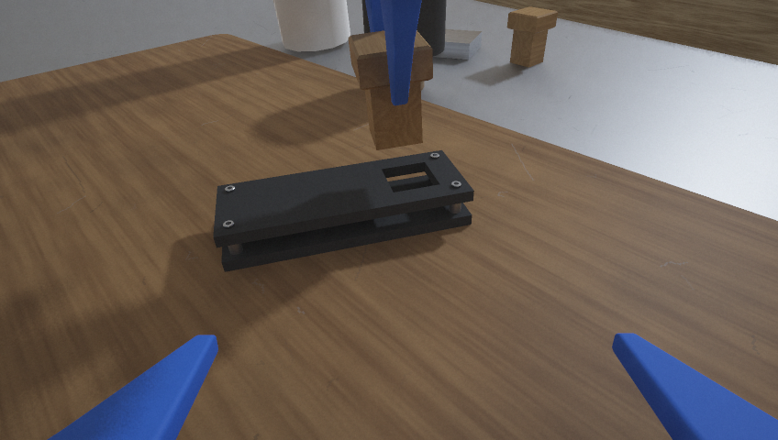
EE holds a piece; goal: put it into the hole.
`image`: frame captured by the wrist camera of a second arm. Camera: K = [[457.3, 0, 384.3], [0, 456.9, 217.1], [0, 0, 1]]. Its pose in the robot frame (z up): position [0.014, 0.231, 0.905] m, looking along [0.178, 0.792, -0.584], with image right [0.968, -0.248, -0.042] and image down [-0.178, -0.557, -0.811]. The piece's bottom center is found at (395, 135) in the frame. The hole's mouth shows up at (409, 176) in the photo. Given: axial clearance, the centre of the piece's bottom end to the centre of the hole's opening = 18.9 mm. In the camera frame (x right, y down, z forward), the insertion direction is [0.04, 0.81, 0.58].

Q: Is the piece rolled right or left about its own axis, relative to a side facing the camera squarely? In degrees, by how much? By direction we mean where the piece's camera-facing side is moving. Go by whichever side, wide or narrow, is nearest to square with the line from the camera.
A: Right, 9°

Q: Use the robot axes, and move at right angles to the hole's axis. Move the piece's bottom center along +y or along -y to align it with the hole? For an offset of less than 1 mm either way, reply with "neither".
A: -y

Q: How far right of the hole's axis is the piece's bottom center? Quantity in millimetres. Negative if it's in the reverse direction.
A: -6

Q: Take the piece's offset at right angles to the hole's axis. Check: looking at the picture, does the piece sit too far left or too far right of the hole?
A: Too far left

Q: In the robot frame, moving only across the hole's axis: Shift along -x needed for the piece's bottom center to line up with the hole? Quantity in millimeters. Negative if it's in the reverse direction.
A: -5

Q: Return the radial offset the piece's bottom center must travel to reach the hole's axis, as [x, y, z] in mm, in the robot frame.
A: [5.4, -1.8, 0.0]

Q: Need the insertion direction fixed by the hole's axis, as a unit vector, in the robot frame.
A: [0.00, 0.00, -1.00]

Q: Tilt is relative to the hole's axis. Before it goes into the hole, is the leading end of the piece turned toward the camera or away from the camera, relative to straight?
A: away

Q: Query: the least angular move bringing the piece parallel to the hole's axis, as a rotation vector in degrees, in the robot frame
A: [-2, 3, 0]
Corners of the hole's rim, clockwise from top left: (381, 169), (424, 162), (440, 184), (393, 192)
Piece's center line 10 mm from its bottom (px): (393, 112)
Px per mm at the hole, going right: 2.4
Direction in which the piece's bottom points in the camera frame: [0.08, 0.78, 0.61]
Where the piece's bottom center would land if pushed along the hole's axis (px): (396, 176)
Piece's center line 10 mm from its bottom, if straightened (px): (394, 112)
